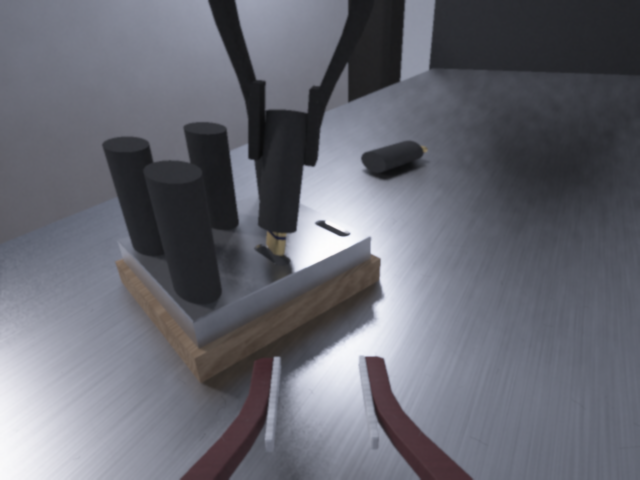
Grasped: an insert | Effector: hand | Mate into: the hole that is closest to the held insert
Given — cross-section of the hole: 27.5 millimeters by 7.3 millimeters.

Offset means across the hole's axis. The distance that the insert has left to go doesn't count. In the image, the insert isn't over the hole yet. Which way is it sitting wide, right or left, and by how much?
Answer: Right, 1.9 mm
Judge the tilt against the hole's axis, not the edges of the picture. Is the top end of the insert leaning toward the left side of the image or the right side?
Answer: Right side
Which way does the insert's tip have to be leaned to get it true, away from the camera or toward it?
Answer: Away
